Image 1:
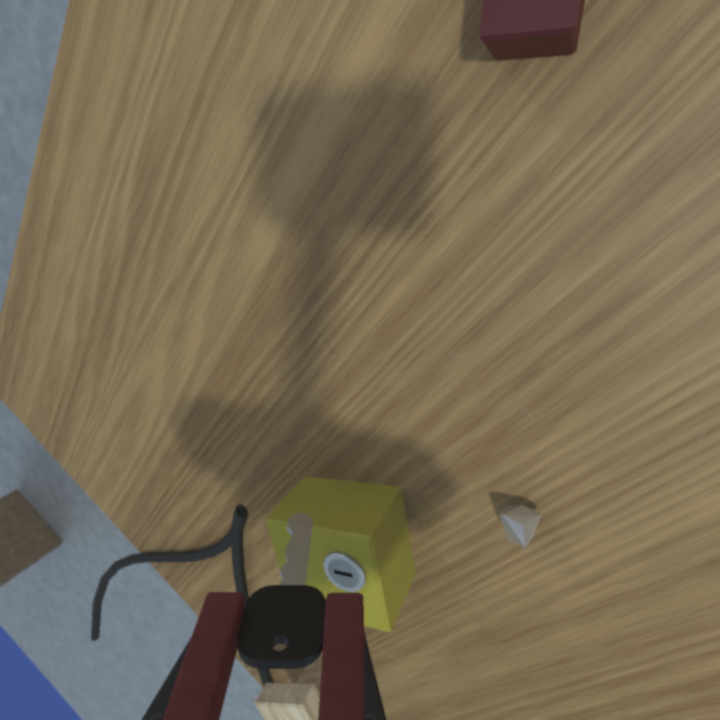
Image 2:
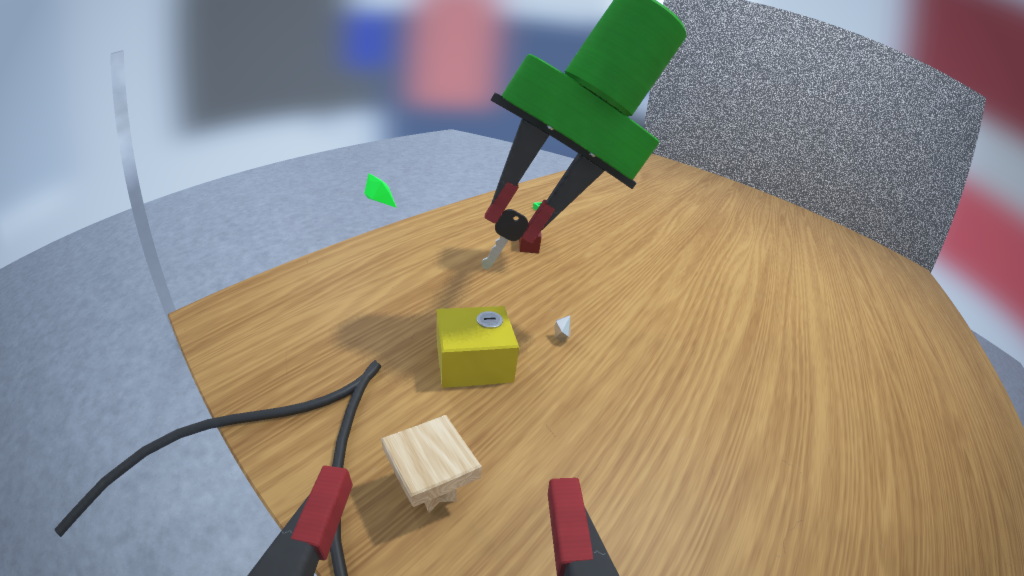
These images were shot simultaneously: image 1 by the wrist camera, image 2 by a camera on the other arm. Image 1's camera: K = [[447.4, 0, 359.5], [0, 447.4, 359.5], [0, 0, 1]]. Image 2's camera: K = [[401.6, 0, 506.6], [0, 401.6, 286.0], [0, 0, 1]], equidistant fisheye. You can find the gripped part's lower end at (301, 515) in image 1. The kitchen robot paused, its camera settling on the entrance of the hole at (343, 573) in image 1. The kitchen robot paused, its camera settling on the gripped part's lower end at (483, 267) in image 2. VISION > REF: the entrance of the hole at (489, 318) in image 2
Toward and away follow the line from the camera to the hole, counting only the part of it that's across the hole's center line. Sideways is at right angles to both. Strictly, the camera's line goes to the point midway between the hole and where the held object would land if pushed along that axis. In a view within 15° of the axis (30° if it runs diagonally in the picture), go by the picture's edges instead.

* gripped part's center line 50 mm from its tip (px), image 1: (278, 654)
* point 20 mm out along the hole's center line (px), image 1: (319, 612)
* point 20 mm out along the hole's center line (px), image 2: (491, 295)
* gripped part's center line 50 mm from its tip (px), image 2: (517, 216)
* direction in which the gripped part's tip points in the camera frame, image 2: [-0.51, 0.74, 0.43]
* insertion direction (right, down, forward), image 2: [-0.09, 0.85, 0.52]
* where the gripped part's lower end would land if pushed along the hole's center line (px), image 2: (482, 287)
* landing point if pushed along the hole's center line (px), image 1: (326, 485)
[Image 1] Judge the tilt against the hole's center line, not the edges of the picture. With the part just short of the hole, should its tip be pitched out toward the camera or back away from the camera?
Out toward the camera
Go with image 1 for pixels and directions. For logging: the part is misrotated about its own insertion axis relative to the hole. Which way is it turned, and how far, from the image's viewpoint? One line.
clockwise 12 degrees
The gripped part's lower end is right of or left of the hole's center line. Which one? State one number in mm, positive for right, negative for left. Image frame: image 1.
-25.2
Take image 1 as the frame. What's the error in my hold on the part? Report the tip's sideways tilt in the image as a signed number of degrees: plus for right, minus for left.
-22°
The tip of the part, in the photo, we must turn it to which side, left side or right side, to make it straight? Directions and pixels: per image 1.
right
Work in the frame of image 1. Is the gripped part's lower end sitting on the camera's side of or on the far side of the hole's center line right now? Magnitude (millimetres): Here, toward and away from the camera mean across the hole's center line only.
camera's side, 33.6 mm
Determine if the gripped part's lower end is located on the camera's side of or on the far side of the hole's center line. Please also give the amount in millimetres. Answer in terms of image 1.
camera's side, 33.6 mm
